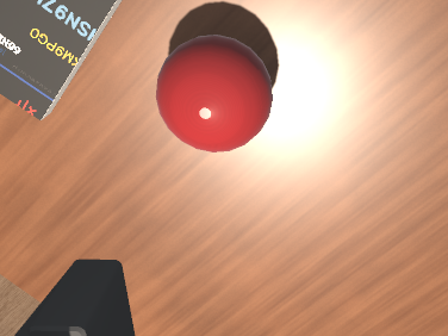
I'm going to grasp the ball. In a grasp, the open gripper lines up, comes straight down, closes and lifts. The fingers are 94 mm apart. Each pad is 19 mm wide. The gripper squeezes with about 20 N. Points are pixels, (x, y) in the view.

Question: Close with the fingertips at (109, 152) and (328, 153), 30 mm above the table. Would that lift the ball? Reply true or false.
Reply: false
